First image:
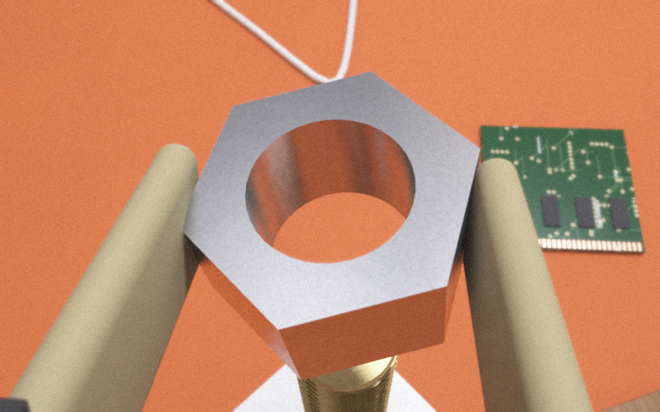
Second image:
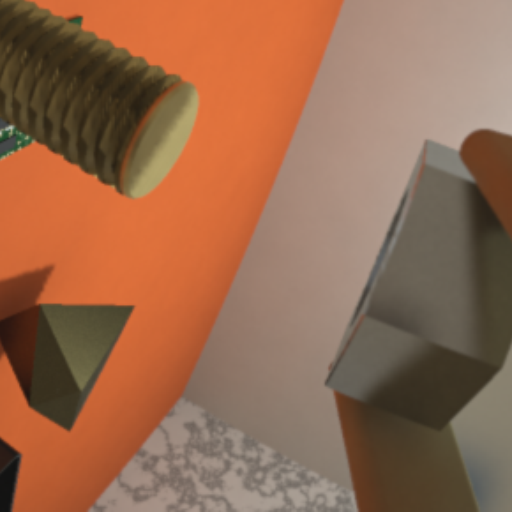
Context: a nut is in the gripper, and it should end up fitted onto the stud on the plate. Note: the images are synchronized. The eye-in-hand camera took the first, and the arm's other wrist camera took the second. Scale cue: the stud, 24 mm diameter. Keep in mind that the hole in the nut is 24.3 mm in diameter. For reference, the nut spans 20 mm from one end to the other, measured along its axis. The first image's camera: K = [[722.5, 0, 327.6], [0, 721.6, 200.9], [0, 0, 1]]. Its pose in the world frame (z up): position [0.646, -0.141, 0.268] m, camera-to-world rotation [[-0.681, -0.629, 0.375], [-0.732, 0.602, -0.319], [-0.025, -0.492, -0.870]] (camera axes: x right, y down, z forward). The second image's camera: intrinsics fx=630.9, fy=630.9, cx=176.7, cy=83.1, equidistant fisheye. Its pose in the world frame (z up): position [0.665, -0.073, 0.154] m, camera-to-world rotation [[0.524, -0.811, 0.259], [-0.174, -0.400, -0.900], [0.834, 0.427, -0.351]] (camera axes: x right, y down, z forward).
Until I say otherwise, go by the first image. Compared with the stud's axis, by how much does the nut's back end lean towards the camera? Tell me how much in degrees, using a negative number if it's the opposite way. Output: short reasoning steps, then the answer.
If it were straight, the nut would be seen about 25° from end-on
It's seen about 28° from end-on
Its back end leans 28 - 25 = 3° away from the camera, so its leading end points towards the camera
Final answer: -3
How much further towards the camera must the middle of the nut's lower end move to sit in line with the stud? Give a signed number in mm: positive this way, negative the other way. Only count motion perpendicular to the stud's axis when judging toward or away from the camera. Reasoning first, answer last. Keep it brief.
The first image: leading end at (343, 254), stud at (344, 337)
The second image: leading end at (379, 258), stud at (165, 143)
Let g be the gap along the axis, d the offset away from the first image's camera, and s the offset to the right in the first image
s ≈ 0.0 mm
In the first image it looks 13.5 mm out along the axis: 0.32 g + 0.95 d = 13.5
In the second image it looks 39.3 mm out along the axis: 0.95 g + 0.26 d + 0.19 s = 39.3
Solving: g = 41.3 mm, d = 0.3 mm
Final answer: 0.3
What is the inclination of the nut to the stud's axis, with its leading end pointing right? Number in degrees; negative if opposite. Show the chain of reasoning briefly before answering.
Leading end at (343, 254)
20 mm back along its center line: (329, 188)
If it were straight, that would be at (342, 193)
The difference has a component of 12.7 px left
At about 7.05 px/mm, that's 12.7 / 7.05 = 1.8 mm
Its back end leans asin(1.8 / 20) = 5° that way, so its leading end points right
Final answer: 5
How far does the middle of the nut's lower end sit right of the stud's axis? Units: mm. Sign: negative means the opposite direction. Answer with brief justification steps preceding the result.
Leading end at (343, 254), stud at (344, 337)
Gap along the axis ≈ 41.6 mm
Pushed straight on, it lands at (344, 336)
Its miss has a component of 0.1 px right
Scale that way ≈ 4.64 px/mm
Offset = 0.1 / 4.64 = 0.0 mm
Final answer: 0.0
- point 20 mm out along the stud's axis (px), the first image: (344, 302)
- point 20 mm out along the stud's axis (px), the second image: (265, 198)
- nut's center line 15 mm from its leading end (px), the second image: (463, 291)
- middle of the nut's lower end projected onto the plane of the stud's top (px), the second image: (165, 143)
